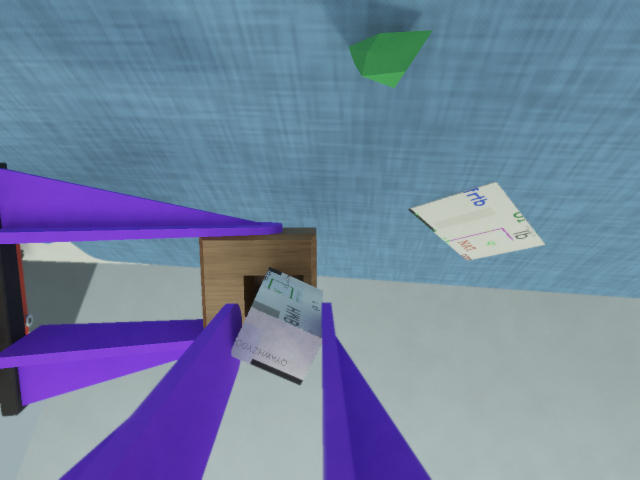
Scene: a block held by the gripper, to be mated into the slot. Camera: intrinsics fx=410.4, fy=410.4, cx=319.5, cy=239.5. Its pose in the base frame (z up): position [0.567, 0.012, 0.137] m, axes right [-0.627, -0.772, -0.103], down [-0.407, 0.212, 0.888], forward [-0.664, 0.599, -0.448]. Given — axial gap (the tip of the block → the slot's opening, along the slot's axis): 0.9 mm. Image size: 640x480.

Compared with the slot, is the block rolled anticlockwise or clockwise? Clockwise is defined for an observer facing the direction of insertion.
clockwise
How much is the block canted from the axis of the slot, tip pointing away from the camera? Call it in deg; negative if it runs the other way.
-3
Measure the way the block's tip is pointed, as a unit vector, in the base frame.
[-0.57, 0.54, -0.61]
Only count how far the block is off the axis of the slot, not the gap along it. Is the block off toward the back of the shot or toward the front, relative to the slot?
Toward the front
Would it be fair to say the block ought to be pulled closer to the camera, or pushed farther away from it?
pushed
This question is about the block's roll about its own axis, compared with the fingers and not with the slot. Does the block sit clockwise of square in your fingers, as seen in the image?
Yes
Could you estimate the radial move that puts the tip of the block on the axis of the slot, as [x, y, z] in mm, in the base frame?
[3.3, 4.1, 0.6]
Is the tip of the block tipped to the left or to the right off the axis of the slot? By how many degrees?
1° left
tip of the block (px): [287, 296]
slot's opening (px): [273, 296]
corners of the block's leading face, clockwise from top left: [269, 266], [323, 290], [305, 325], [253, 302]
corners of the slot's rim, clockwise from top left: [243, 275], [303, 275], [303, 316], [244, 317]
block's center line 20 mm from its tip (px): [283, 317]
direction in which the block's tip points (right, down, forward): [0.00, -0.20, 0.98]
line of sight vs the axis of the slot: 17°
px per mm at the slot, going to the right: 2.7
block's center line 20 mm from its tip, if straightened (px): [282, 313]
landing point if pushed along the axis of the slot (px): [288, 296]
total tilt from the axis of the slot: 4°
